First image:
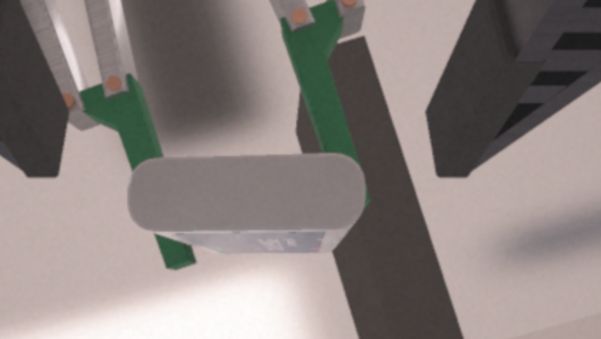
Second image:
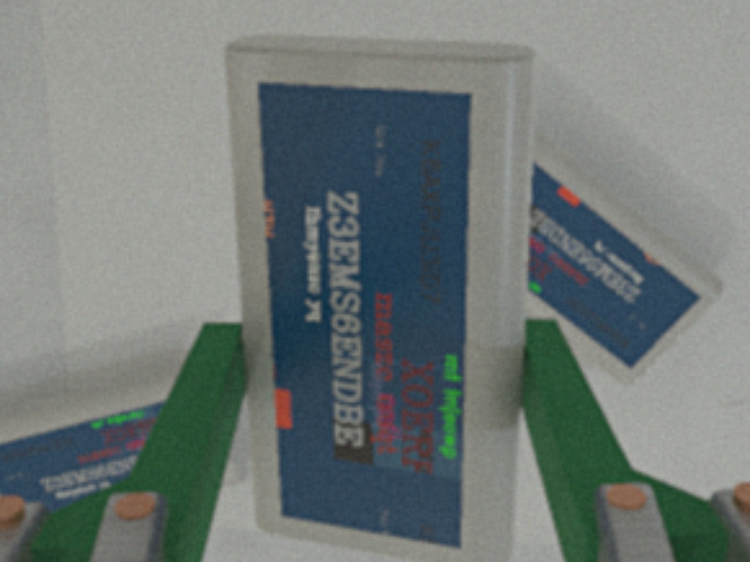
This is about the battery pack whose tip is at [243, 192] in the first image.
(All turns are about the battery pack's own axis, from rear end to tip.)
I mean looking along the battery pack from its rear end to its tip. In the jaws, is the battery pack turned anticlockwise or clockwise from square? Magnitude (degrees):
anticlockwise, 18 deg

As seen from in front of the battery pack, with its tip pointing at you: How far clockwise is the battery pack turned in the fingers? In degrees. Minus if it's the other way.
+18
